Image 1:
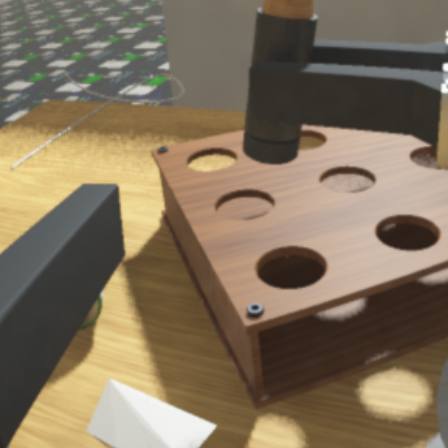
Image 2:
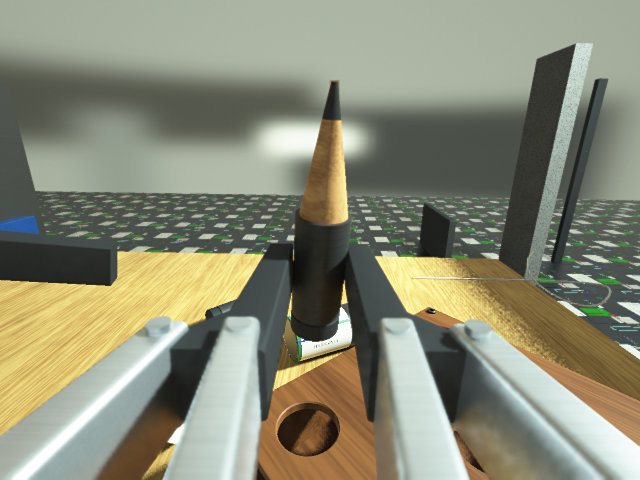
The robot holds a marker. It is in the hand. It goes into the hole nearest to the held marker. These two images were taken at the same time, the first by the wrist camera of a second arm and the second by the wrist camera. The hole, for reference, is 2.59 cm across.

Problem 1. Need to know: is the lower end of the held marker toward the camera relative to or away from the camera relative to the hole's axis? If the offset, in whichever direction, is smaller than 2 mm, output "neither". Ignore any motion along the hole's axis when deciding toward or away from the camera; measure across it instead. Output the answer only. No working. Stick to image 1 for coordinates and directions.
away
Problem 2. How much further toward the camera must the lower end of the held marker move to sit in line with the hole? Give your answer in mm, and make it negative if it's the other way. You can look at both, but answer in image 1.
4.3
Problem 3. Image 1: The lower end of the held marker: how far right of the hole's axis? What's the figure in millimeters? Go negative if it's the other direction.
-5.4
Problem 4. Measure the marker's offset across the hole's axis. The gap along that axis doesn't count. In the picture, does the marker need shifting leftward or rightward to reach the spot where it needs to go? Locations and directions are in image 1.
It needs shifting rightward.
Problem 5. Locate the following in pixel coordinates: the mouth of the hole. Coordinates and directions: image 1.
(291, 266)
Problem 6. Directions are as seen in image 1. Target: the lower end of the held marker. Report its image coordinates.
(269, 153)
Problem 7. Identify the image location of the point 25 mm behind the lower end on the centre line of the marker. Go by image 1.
(278, 82)
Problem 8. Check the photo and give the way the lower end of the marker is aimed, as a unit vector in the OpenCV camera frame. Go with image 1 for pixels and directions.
[-0.13, 0.89, 0.44]
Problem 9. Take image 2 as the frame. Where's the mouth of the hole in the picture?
(307, 426)
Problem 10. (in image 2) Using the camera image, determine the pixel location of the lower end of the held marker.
(314, 326)
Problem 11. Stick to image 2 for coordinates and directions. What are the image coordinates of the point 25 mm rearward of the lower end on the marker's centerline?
(318, 273)
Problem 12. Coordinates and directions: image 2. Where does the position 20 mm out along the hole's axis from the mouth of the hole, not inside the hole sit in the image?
(307, 387)
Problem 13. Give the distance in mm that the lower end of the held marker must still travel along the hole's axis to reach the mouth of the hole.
43.8 mm
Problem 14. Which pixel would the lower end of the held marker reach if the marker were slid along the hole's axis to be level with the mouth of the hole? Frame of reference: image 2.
(313, 413)
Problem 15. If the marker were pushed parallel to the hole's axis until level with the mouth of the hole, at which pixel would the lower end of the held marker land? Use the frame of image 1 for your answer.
(276, 260)
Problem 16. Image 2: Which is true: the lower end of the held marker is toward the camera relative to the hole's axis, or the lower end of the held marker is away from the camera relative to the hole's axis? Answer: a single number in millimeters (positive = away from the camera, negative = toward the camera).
6.4
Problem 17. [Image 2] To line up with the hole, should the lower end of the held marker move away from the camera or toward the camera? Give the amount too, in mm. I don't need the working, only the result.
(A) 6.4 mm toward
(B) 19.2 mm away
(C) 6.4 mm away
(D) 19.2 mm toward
A
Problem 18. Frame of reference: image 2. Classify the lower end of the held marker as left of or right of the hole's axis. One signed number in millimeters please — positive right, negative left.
2.6
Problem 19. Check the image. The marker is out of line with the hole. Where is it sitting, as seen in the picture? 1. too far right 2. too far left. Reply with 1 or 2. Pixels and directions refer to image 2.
1
